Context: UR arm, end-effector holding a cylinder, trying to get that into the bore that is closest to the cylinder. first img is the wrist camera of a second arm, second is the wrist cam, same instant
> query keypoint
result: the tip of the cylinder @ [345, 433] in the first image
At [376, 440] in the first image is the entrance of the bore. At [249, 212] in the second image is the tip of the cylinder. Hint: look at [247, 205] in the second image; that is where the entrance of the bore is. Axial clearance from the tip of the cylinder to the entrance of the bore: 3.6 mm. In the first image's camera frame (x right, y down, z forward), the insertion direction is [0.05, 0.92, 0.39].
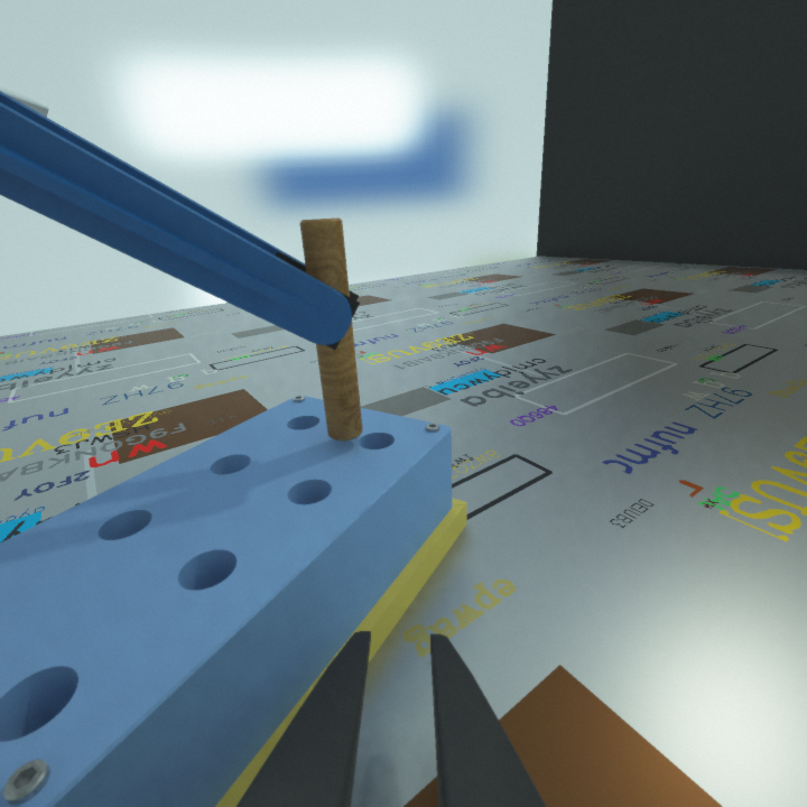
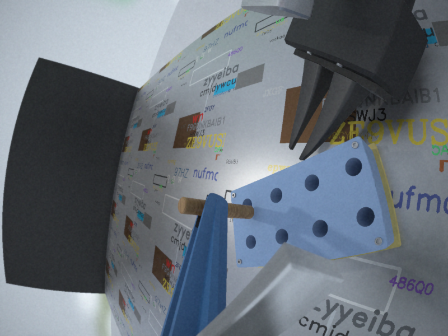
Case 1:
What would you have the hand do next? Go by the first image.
Shift the cylinder 10.0 mm right. Then guide it straight in.
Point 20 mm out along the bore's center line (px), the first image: [371, 384]
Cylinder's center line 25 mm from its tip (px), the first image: [337, 361]
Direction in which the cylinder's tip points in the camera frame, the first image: [0.05, 0.92, 0.39]
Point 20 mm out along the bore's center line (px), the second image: [230, 203]
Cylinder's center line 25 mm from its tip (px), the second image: [227, 210]
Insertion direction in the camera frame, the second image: [0.77, 0.19, 0.61]
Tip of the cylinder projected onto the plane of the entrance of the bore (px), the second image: [252, 212]
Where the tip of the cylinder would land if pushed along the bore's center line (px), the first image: [346, 443]
